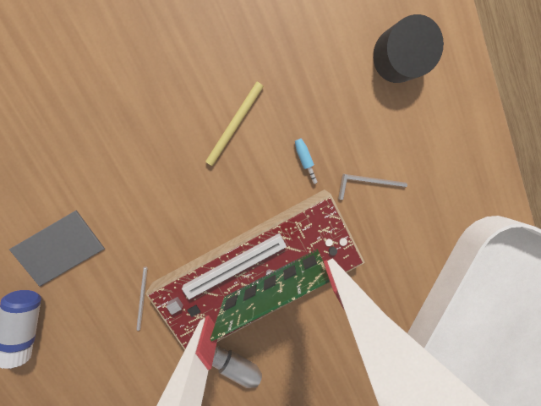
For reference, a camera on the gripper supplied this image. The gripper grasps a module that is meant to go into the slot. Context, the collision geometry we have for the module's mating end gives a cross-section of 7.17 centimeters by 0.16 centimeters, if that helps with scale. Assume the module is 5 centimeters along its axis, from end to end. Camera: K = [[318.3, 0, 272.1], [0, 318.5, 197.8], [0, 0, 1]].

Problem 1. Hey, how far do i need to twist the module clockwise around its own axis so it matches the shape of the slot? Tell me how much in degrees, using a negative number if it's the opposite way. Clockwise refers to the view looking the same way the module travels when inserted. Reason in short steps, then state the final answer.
Across its leading end, its midline runs from [226, 296] to [316, 250]
Matched to the slot, that would run from [226, 296] to [316, 250]
So it's rolled about 0°
Answer: 0

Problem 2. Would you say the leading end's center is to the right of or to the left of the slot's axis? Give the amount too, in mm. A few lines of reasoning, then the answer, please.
Leading end at [270, 273], slot at [234, 268]
Gap along the axis ≈ 12.3 mm
Pushed straight in, it lands at [269, 266]
Its miss has a component of 35.1 px to the right
Scale that way ≈ 1.41 px/mm
Offset = 35.1 / 1.41 = 24.9 mm
Answer: 24.9 mm right

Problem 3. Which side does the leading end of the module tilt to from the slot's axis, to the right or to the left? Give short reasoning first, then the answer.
Leading end at [270, 273]
50 mm back along its center line: [269, 310]
If it were straight, that would be at [279, 314]
The difference has a component of 8.9 px to the left
At about 1.91 px/mm, that's 8.9 / 1.91 = 4.7 mm
Its back end leans asin(4.7 / 50) = 5° that way, so its leading end points to the right
Answer: right

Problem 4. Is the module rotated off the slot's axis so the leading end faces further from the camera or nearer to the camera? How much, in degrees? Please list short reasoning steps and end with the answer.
If it were straight, the module would be seen about 25° from end-on
It's seen about 22° from end-on
Its back end leans 25 - 22 = 3° nearer to the camera, so its leading end points further from the camera
Answer: 3 deg further

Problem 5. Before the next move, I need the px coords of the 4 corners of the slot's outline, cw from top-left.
[190, 290], [277, 243], [278, 246], [191, 292]

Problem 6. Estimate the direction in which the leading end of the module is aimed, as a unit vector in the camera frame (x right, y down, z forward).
[0.00, -0.15, 0.99]
